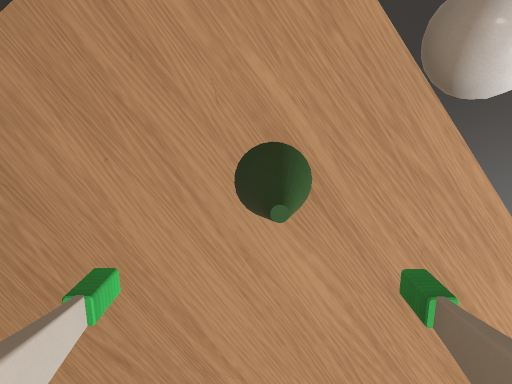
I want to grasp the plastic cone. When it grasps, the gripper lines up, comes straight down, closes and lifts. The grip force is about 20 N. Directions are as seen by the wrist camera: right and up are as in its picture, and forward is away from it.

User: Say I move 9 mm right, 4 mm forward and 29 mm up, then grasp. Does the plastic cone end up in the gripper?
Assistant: Yes
